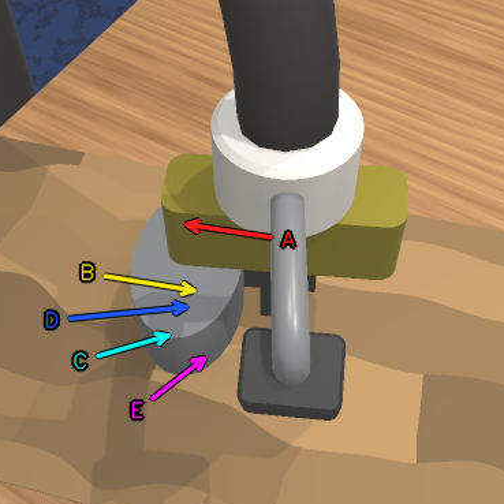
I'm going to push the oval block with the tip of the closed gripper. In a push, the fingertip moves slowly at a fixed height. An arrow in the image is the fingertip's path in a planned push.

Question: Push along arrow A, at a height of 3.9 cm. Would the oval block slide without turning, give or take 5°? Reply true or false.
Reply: false
